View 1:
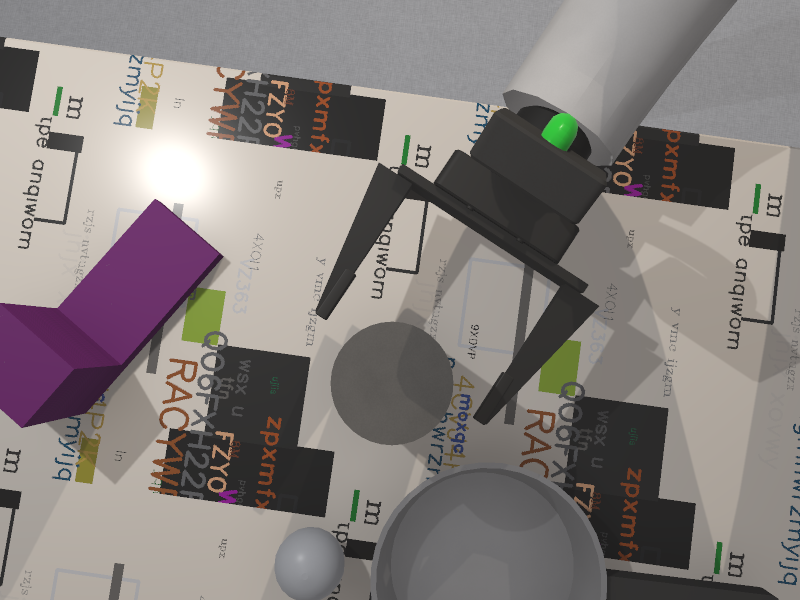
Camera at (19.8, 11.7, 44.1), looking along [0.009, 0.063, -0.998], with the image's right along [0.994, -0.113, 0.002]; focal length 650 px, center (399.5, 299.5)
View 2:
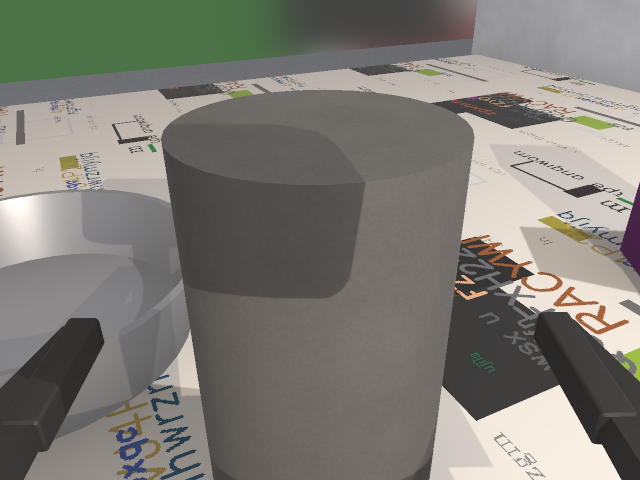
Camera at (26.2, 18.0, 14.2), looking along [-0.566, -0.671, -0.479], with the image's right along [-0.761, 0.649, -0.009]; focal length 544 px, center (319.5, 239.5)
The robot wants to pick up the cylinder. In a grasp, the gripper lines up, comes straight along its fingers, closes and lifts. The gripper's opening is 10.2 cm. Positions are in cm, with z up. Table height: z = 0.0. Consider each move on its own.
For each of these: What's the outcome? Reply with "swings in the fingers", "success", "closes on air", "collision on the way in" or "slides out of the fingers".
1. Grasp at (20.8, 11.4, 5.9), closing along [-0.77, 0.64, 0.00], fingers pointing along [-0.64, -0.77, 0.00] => slides out of the fingers
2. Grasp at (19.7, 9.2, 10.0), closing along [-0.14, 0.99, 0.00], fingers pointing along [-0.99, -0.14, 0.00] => success
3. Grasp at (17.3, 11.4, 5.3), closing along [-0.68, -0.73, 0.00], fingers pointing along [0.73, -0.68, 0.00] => slides out of the fingers
